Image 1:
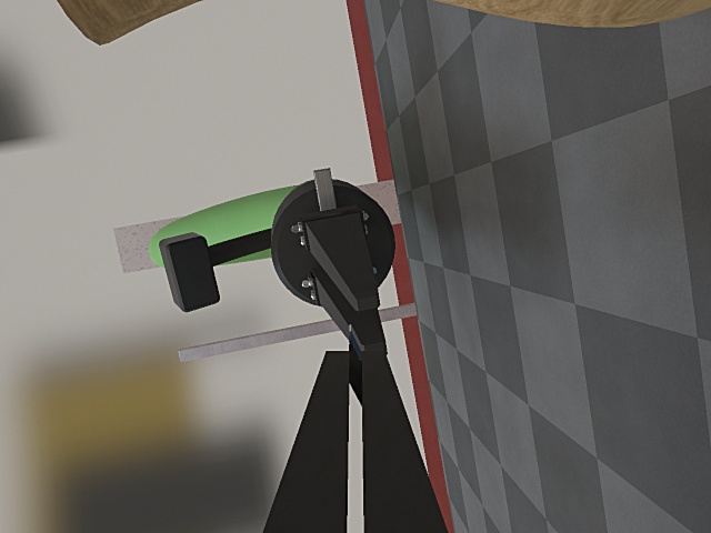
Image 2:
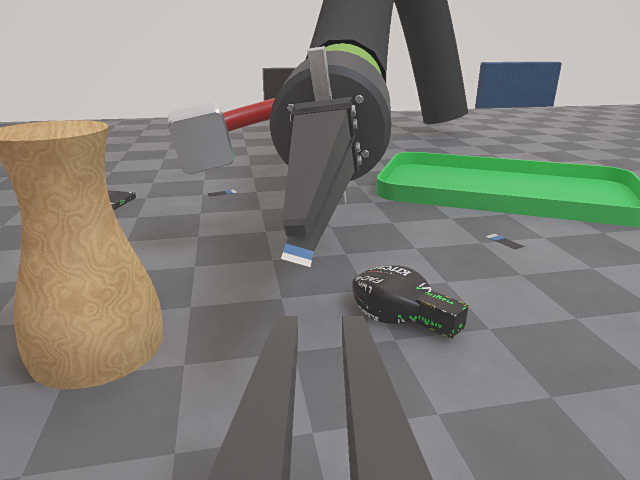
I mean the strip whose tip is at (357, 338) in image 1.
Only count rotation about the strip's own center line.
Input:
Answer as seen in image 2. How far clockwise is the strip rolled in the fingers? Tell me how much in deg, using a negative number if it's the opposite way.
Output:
24

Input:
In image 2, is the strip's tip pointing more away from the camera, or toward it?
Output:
toward

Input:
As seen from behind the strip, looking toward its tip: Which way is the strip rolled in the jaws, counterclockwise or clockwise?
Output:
counterclockwise

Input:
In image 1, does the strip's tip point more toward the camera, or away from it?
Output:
away
